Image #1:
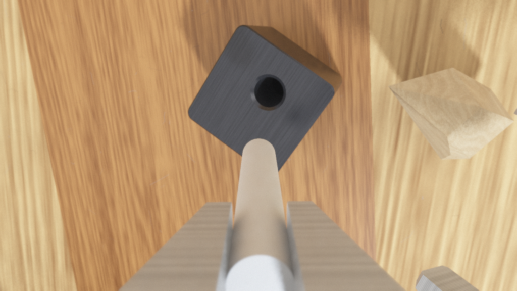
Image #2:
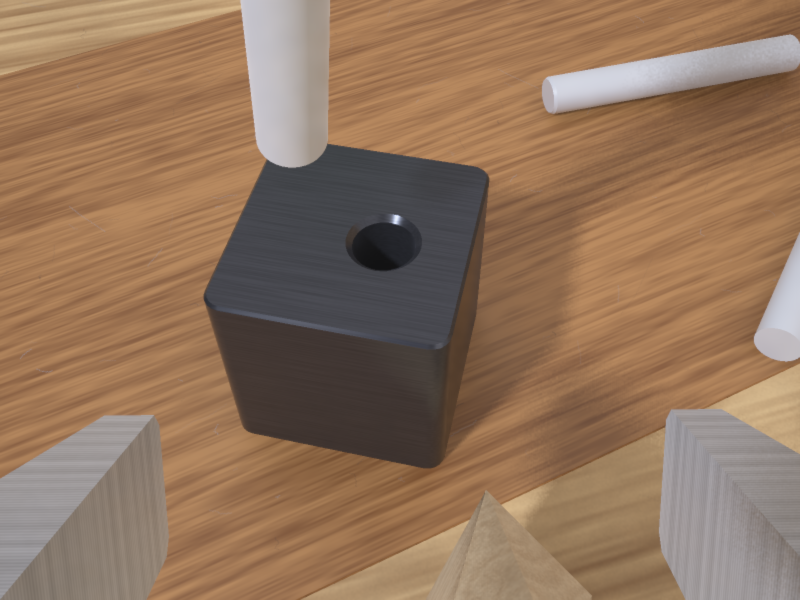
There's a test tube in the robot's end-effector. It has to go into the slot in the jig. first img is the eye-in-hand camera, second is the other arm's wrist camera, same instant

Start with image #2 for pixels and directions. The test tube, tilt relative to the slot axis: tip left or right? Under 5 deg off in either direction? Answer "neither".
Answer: neither
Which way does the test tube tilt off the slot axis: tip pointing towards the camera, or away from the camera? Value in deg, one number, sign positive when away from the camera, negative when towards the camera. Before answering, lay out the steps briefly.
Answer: If it were straight, the test tube would be seen about 49° from end-on
It's seen about 35° from end-on
Its rear end leans 49 - 35 = 14° towards the camera, so its tip points away from the camera
Answer: 14
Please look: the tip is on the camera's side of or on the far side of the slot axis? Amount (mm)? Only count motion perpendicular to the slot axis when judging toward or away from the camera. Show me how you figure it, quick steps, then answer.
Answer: Image #2: tip at (292, 140), slot at (383, 241)
Image #1: tip at (258, 153), slot at (268, 92)
Let g be the gap along the axis, d the offset away from image #2's camera, and s the offset to the right in image #2
s ≈ -16.4 mm
In image #2 it looks 18.7 mm out along the axis: 0.66 g + 0.75 d + 0.05 s = 18.7
In image #1 it looks 19.0 mm across the axis (down is positive): -0.71 d - 0.71 s = 19.0
Solving: g = 41.3 mm, d = -10.4 mm
Answer: camera's side, 10.4 mm
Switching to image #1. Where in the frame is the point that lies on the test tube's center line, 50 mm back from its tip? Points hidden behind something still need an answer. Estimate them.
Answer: (259, 201)
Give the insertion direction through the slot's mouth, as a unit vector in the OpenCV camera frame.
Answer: [0.25, -0.24, 0.94]
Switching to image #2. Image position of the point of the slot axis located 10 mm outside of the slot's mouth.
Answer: (382, 210)
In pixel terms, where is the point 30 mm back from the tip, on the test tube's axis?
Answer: (286, 23)
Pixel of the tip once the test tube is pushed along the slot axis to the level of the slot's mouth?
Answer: (312, 284)
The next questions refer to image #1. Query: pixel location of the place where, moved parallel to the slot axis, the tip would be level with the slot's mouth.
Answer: (280, 131)
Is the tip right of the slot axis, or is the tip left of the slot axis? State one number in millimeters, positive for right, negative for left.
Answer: 6.0
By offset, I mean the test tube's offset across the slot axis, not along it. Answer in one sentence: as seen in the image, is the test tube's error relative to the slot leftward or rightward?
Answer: Its error is rightward.
